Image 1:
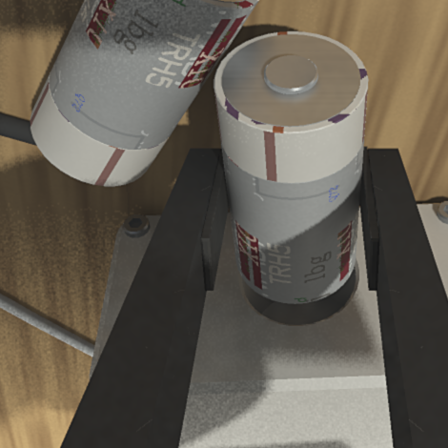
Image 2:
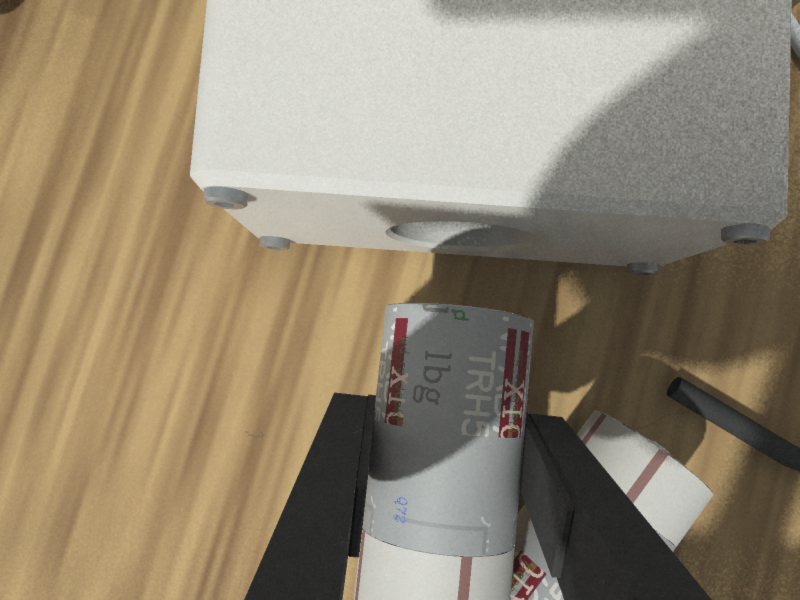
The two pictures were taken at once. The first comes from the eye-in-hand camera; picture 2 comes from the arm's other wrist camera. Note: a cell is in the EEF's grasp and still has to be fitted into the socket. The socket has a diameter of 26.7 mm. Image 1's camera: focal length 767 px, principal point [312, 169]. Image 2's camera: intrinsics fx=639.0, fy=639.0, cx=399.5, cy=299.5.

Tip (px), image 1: [295, 253]
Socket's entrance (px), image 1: [299, 273]
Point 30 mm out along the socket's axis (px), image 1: [291, 187]
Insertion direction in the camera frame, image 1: [0.04, 0.69, 0.72]
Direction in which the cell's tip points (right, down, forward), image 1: [0.00, 0.67, 0.74]
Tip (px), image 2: [459, 312]
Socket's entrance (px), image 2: [461, 237]
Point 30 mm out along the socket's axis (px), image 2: [451, 400]
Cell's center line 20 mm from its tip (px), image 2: [448, 427]
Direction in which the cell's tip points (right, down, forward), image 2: [0.11, -0.99, 0.11]
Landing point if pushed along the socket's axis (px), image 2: [464, 232]
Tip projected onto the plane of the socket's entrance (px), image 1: [299, 291]

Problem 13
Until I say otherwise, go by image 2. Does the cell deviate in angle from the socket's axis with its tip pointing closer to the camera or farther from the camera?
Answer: Farther

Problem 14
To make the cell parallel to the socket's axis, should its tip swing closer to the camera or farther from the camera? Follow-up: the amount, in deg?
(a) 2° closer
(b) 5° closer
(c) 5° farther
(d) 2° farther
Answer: a

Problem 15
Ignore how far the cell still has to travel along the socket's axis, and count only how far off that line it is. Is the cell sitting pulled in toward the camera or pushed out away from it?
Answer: Pulled in toward the camera, 4.9 mm.

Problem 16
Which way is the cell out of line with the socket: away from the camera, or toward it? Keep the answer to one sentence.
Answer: It is out of line toward the camera.

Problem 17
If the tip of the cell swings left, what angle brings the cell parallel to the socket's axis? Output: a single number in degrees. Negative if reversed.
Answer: 2

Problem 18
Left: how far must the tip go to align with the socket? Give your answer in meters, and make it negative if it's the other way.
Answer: 0.0005

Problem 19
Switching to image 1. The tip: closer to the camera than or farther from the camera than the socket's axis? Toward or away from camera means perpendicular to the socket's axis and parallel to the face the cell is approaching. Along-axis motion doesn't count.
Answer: Closer
